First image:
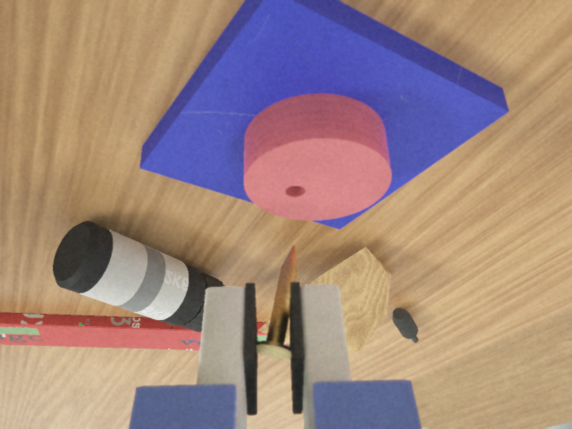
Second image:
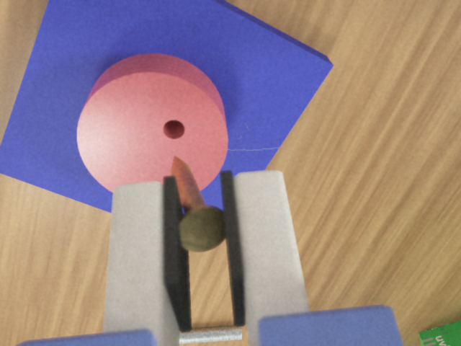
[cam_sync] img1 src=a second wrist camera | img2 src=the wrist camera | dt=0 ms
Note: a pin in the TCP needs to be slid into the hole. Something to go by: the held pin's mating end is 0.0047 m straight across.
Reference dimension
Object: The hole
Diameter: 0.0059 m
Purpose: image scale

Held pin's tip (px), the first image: x=294, y=246
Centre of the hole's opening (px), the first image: x=295, y=191
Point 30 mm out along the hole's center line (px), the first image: x=299, y=288
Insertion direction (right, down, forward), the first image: [-0.03, -0.86, 0.51]
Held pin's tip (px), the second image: x=175, y=157
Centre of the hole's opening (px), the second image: x=174, y=129
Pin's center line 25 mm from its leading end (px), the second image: x=197, y=216
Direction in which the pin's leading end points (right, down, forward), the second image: [-0.28, -0.49, 0.82]
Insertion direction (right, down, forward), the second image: [-0.07, -0.53, 0.84]
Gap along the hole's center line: 17.0 mm
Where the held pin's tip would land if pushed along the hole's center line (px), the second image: x=176, y=125
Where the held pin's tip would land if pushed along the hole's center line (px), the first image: x=292, y=193
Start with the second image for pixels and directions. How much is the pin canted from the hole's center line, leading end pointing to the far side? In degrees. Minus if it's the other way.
3
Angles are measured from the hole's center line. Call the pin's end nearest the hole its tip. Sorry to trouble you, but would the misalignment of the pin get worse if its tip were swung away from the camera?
Yes
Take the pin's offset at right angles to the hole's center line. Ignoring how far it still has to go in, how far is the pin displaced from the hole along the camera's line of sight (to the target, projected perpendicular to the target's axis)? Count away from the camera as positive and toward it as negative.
-1.3 mm
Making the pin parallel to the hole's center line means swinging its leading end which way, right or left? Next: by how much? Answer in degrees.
Right, 12°
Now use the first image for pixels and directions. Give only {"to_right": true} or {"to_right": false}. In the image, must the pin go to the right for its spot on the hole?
{"to_right": true}
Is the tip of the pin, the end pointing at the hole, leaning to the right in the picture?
Yes
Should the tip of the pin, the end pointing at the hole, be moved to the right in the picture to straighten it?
No
